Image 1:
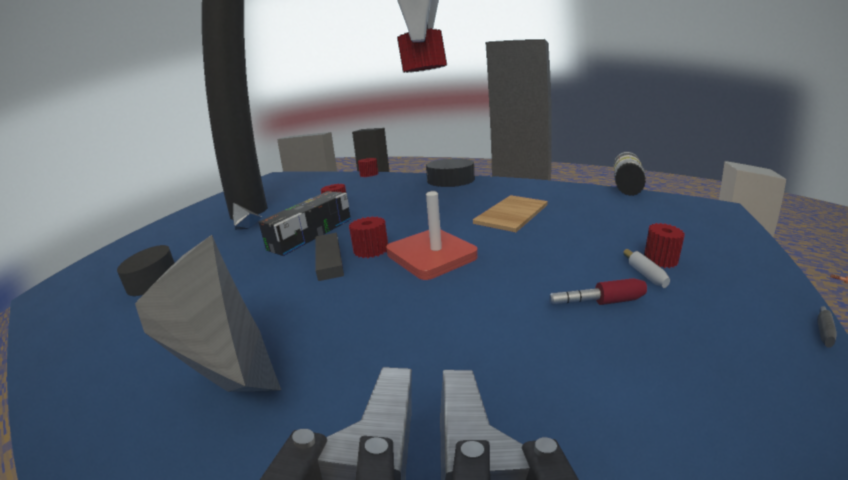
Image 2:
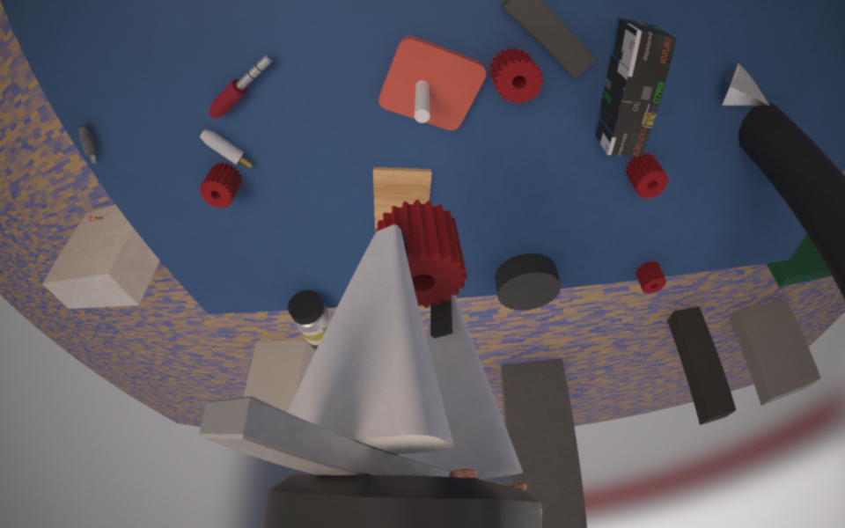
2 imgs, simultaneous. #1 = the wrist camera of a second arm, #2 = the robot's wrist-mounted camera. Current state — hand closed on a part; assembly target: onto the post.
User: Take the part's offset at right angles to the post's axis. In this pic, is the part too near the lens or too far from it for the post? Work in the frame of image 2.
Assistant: Too far
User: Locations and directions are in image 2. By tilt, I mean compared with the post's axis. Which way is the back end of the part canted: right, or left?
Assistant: It's canted right.
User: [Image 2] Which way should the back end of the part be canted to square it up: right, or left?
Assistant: It should be canted left.
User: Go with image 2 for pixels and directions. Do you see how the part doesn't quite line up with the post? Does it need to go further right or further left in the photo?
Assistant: It needs to go further right.
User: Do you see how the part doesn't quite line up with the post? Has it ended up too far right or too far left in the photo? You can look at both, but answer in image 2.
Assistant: It's ended up too far left.
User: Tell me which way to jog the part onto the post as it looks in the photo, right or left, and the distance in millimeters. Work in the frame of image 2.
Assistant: Right, 1.9 millimeters
